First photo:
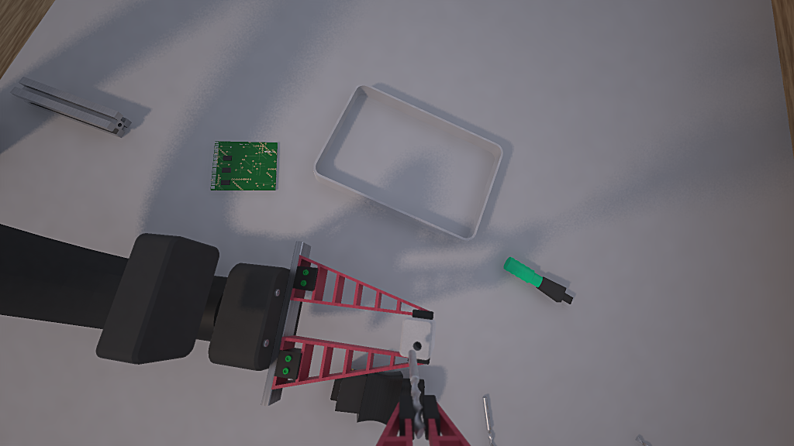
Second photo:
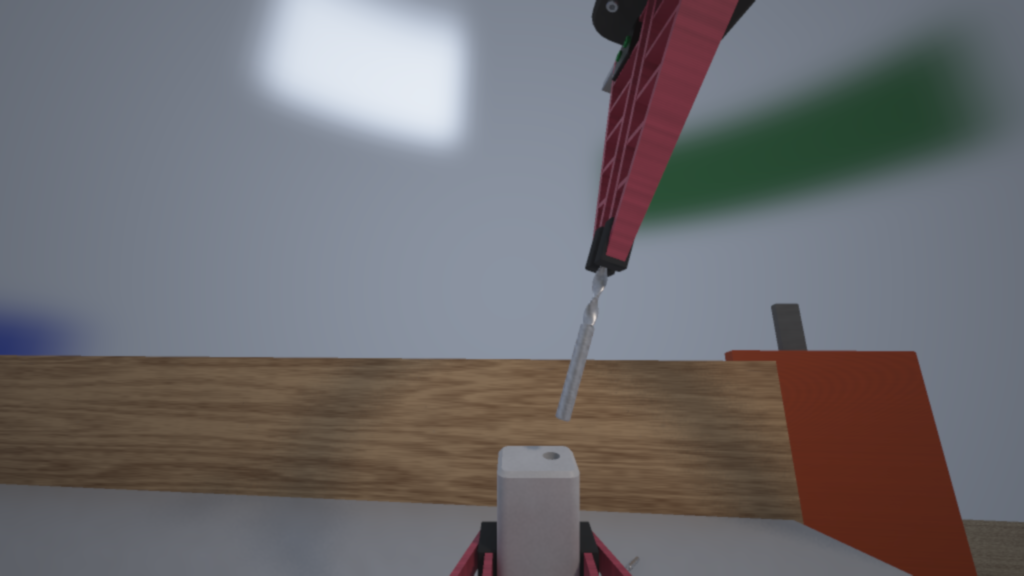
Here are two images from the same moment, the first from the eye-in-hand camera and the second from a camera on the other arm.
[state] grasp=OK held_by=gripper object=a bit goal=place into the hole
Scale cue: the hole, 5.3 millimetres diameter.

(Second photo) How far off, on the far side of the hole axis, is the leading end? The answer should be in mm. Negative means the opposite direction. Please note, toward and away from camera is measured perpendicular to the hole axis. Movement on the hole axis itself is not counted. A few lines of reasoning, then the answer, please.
Leading end at [562, 419], hole at [551, 455]
Gap along the axis ≈ 11.7 mm
Pushed straight in, it lands at [562, 458]
Its miss has a component of 2.0 px closer to the camera
Scale that way ≈ 1.47 px/mm
Offset = 2.0 / 1.47 = 1.4 mm
=> -1.4
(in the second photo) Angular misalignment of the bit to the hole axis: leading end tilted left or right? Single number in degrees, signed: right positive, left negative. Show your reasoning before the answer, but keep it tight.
Leading end at [562, 419]
30 mm back along its center line: [588, 323]
If it were straight, that would be at [562, 319]
The difference has a component of 27.1 px right
At about 3.33 px/mm, that's 27.1 / 3.33 = 8.1 mm
Its back end leans asin(8.1 / 30) = 16° that way, so its leading end points left
=> -16
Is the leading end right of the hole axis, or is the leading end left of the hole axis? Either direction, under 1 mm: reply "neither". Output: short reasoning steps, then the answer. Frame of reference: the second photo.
Leading end at [562, 419], hole at [551, 455]
Gap along the axis ≈ 11.7 mm
Pushed straight in, it lands at [562, 458]
Its miss has a component of 10.9 px right
Scale that way ≈ 3.35 px/mm
Offset = 10.9 / 3.35 = 3.3 mm
=> right
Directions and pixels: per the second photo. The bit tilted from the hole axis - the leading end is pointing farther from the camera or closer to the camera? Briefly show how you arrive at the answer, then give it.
If it were straight, the bit would be seen about 71° from end-on
It's seen about 84° from end-on
Its back end leans 84 - 71 = 13° farther from the camera, so its leading end points closer to the camera
=> closer
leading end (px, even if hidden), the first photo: [411, 353]
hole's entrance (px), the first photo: [417, 346]
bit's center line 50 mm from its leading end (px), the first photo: [417, 407]
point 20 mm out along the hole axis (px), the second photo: [551, 390]
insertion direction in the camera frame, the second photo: [0.00, 1.00, 0.02]
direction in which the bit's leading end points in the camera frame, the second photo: [-0.29, 0.94, -0.17]
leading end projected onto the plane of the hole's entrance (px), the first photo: [414, 351]
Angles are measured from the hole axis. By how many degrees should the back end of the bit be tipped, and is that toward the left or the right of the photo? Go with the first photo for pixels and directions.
8°, toward the left.
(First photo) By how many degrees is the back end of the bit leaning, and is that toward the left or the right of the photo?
8°, toward the right.
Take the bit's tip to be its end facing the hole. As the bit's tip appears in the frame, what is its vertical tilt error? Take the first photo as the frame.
Tip tilted up
